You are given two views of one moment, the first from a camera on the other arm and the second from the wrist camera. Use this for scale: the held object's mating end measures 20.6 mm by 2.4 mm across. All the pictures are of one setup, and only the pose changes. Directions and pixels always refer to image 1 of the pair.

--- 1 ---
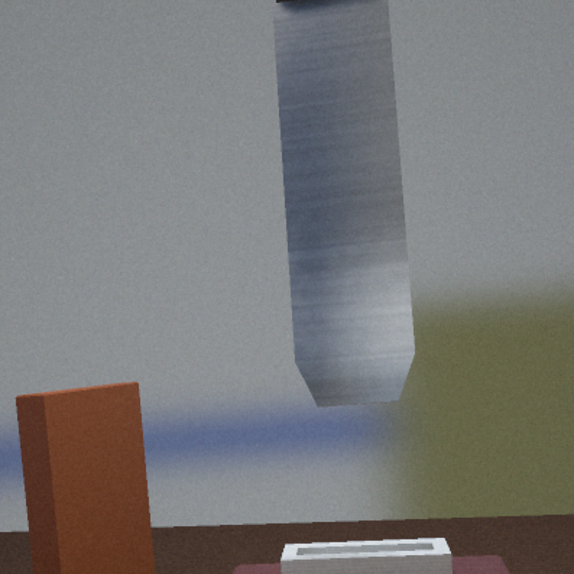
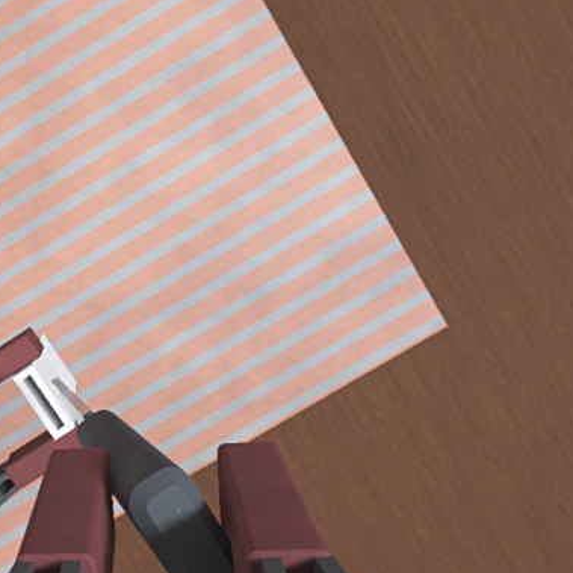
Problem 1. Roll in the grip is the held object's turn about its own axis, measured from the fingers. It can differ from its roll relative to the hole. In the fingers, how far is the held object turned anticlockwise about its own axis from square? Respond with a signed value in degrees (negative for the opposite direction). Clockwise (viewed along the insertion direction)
29
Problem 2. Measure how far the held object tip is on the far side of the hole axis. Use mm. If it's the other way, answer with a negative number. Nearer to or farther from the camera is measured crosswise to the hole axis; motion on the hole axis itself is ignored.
10.7
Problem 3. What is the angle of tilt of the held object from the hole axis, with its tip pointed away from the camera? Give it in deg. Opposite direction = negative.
-10
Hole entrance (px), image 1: [364, 548]
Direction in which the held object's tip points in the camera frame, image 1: [0.06, 1.00, -0.07]

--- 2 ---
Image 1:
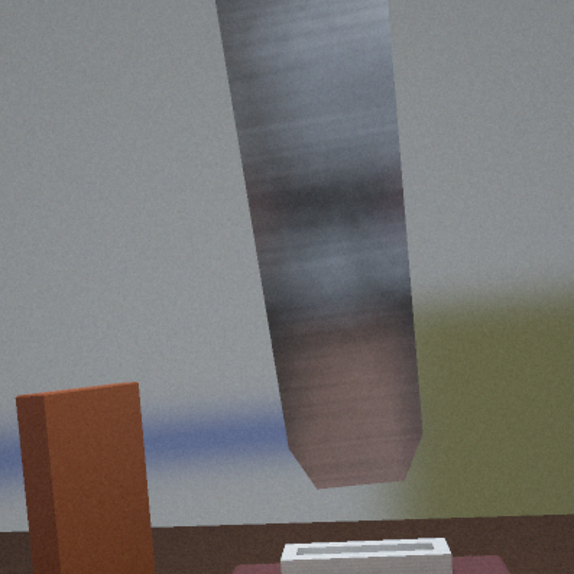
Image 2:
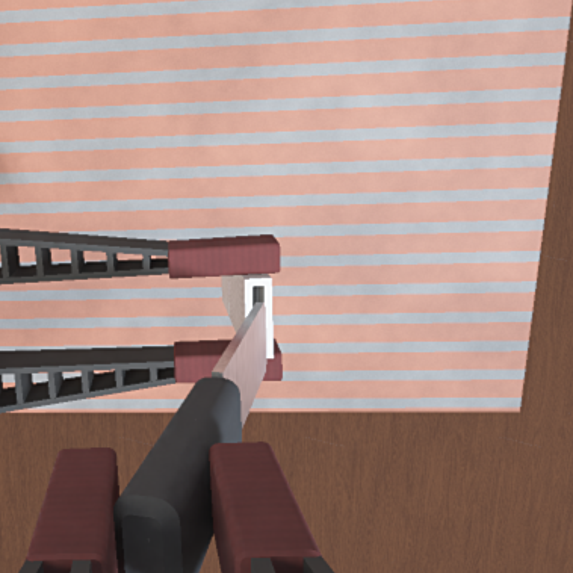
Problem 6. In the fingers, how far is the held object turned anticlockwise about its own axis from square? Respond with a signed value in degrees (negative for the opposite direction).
0
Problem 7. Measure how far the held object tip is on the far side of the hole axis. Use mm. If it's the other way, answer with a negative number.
-0.1
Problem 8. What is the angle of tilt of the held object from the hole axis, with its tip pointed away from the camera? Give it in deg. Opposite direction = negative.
16
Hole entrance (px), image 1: [364, 548]
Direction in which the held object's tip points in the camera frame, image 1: [0.15, 0.91, 0.38]

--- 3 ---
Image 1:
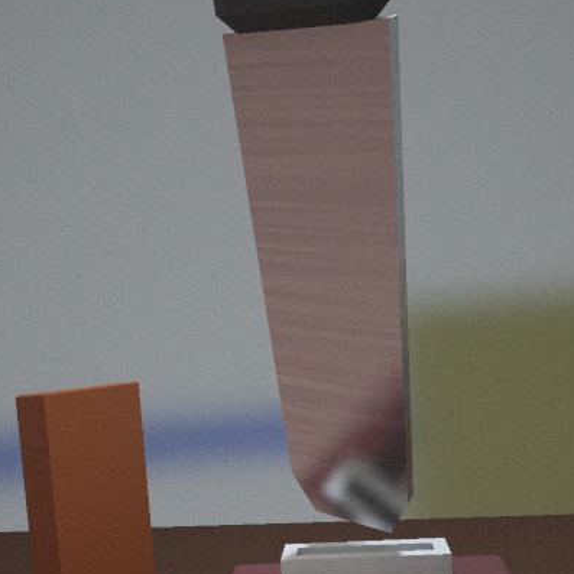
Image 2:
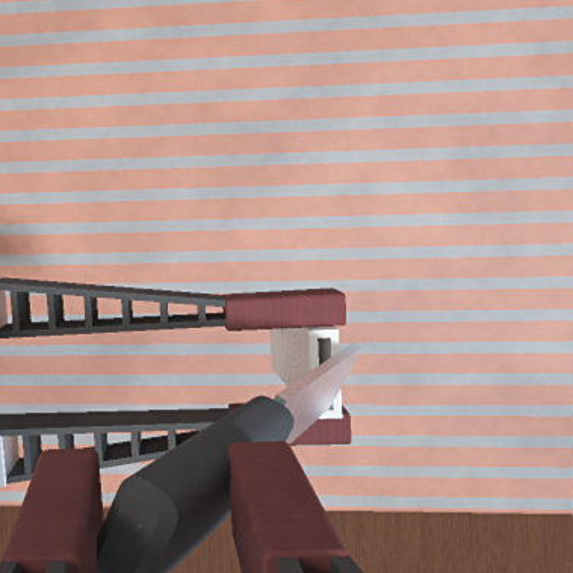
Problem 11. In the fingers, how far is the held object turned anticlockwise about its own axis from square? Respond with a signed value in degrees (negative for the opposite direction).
-28
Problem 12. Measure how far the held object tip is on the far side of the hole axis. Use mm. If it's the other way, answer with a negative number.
5.3
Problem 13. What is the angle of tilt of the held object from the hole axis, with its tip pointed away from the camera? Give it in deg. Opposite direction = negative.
28
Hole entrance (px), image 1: [364, 548]
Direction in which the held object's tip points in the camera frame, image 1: [0.13, 0.82, 0.56]
